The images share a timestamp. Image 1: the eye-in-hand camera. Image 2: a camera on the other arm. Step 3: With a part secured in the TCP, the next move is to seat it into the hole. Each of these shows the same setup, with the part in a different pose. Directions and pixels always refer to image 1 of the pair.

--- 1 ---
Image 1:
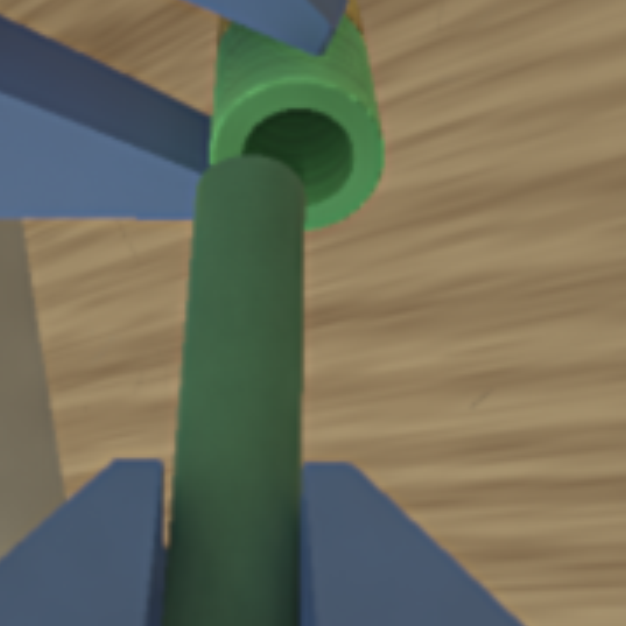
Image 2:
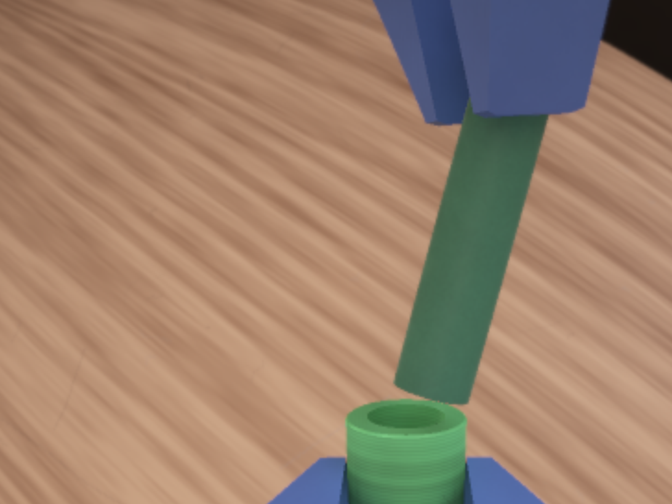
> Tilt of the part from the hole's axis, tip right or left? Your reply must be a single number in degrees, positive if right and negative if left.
+2

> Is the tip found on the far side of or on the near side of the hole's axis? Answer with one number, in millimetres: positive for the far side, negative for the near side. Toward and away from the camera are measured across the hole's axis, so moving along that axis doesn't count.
+1.8
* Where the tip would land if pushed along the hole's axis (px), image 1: (250, 173)
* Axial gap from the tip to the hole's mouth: 5.5 mm

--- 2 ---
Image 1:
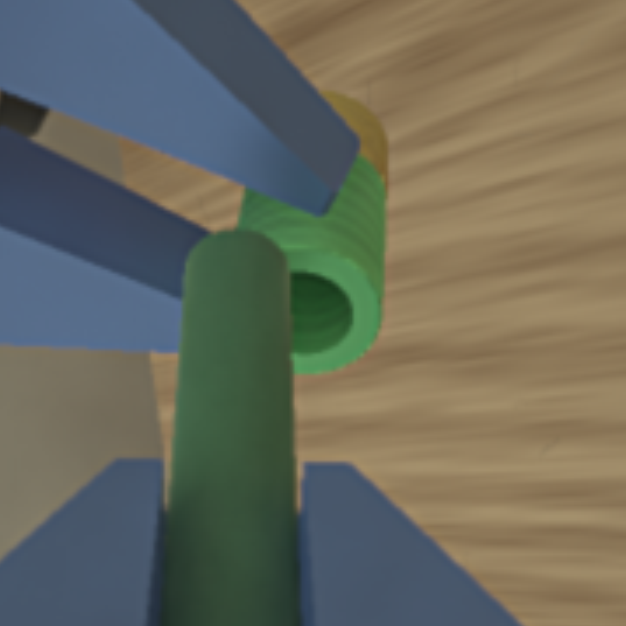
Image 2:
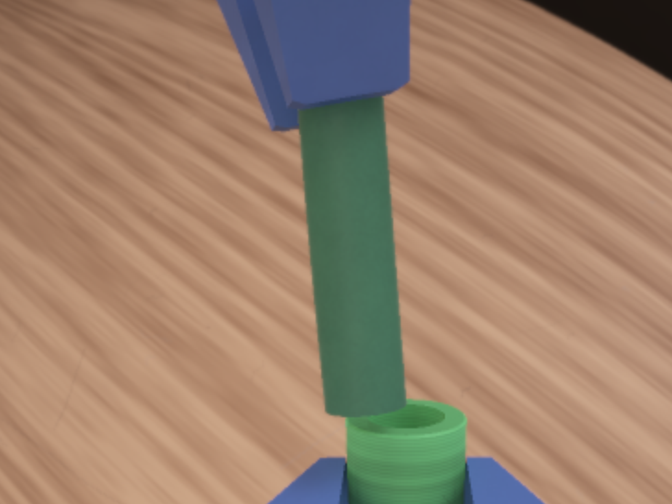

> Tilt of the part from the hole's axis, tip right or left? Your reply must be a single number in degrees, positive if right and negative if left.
-5

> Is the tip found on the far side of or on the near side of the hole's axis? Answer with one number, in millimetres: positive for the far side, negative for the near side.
-8.3
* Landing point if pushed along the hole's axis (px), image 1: (241, 250)
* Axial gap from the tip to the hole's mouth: 4.8 mm

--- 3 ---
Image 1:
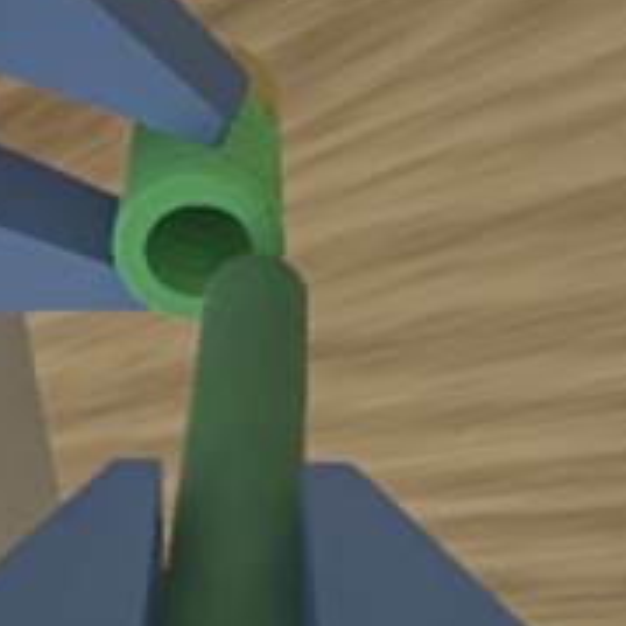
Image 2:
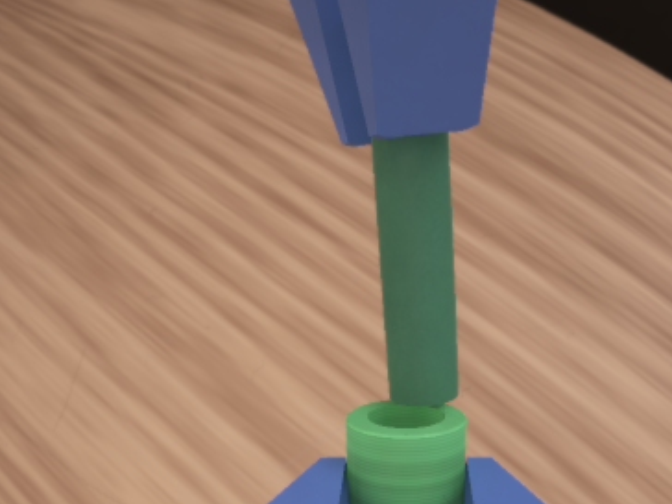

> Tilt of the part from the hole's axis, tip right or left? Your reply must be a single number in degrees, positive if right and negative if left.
+3

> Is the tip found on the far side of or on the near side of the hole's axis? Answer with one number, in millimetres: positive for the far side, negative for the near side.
+5.8
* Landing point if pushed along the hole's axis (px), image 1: (256, 293)
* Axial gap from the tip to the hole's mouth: 1.4 mm

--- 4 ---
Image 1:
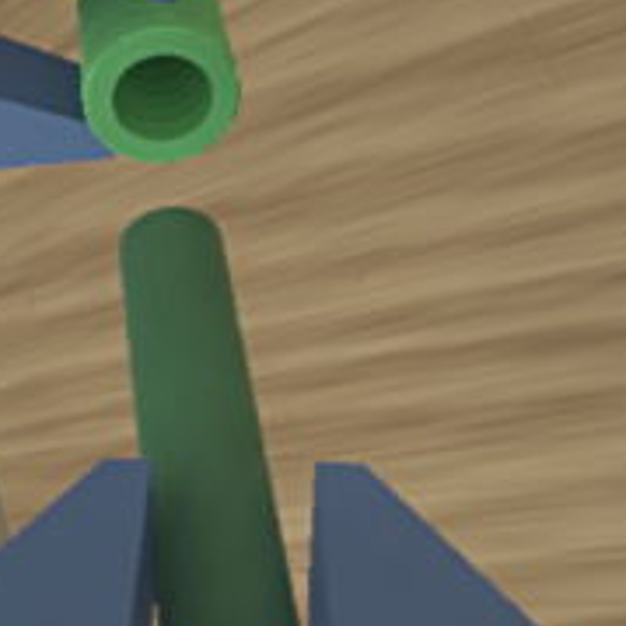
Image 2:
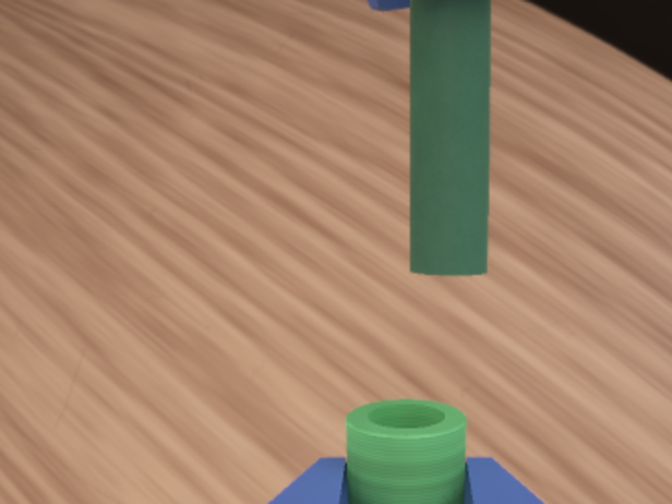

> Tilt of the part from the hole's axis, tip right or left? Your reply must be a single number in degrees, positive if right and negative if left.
0

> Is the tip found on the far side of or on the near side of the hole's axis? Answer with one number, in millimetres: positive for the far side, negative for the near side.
+6.7
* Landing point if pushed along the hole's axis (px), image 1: (155, 143)
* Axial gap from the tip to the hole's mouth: 24.5 mm
